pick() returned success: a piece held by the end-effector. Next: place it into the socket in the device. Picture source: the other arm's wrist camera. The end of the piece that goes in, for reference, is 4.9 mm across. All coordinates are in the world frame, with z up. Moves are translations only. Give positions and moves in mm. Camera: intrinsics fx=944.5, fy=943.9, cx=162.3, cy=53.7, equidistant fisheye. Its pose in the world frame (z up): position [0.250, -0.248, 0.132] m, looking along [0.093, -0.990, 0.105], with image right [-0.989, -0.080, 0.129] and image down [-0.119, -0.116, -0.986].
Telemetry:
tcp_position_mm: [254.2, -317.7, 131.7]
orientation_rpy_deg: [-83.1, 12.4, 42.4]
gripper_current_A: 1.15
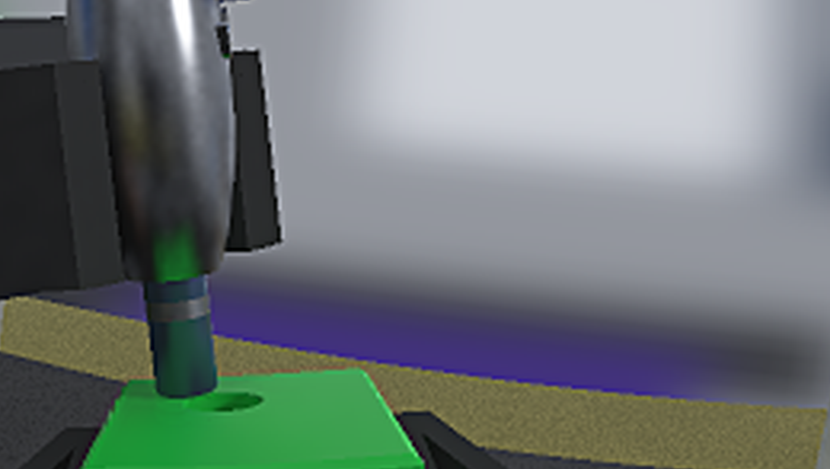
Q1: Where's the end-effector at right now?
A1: [254.2, -317.7, 131.7]

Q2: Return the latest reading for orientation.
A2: [-83.1, 12.4, 42.4]

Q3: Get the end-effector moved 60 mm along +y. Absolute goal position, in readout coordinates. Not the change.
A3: [254.2, -257.7, 131.7]
